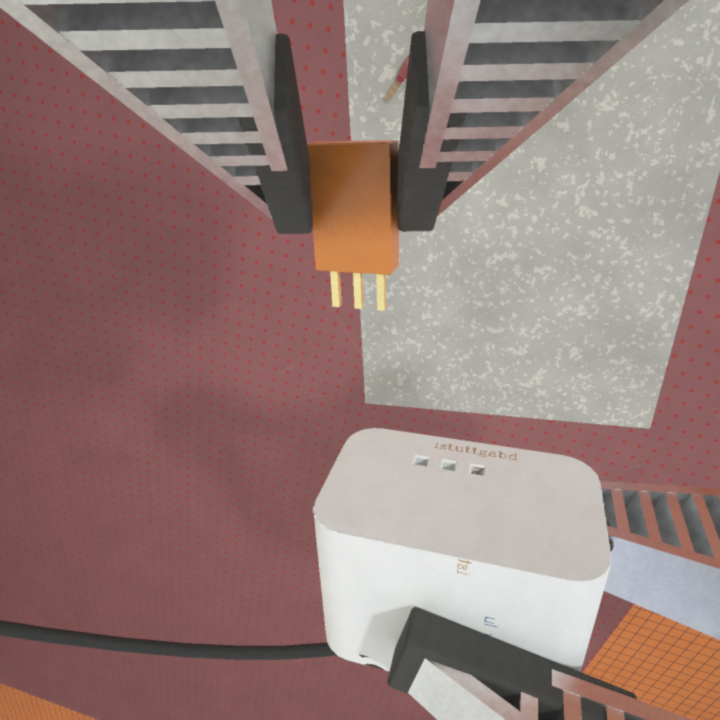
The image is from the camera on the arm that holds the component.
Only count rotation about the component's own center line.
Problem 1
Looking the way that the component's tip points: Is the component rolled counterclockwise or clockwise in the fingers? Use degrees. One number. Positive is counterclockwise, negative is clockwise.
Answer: -19
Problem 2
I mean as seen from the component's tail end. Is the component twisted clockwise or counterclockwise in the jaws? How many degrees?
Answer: Clockwise, 19 deg
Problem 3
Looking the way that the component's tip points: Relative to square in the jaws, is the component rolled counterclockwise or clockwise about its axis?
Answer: Clockwise
